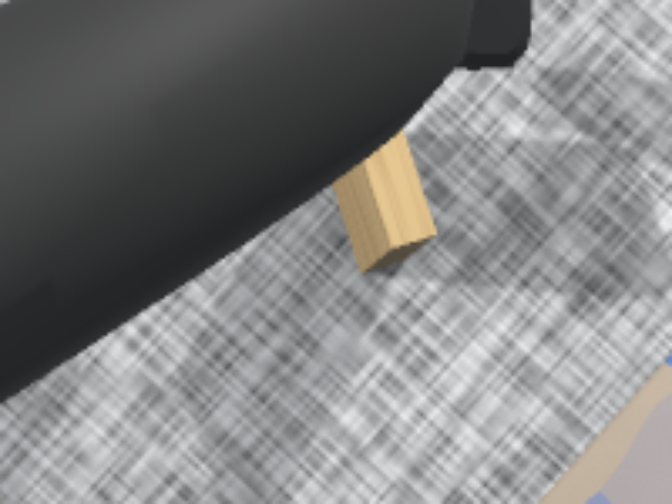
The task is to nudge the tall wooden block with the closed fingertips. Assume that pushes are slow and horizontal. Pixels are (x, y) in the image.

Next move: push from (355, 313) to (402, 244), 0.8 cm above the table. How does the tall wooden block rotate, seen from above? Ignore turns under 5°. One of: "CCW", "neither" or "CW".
CCW

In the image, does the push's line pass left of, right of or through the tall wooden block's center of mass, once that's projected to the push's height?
Right of it

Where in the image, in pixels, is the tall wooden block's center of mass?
(375, 185)

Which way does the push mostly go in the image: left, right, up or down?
up
